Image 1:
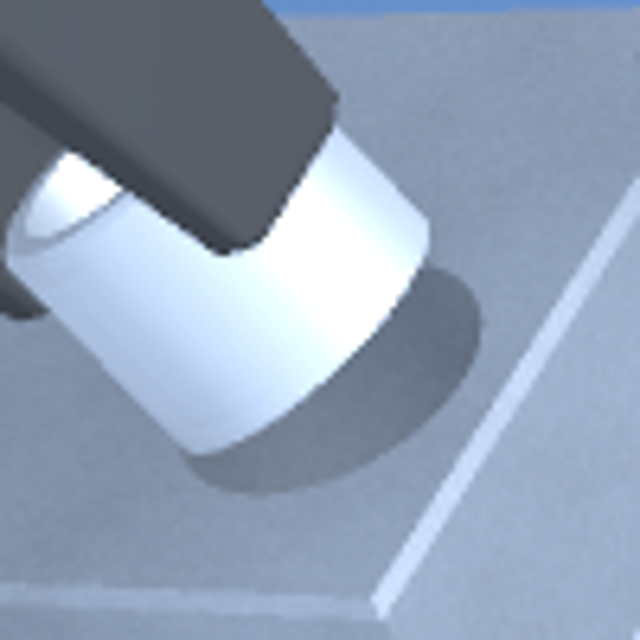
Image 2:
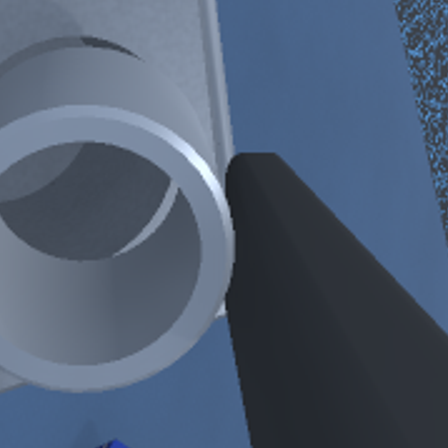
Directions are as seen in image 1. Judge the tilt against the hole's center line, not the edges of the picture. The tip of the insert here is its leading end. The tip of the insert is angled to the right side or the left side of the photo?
It is angled to the right side.

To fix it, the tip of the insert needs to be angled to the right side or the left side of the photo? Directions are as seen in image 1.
It needs to be angled to the left side.

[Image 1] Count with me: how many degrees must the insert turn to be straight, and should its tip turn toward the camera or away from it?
16.6 degrees, away from the camera.

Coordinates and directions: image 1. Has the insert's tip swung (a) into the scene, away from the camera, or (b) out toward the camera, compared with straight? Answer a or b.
b
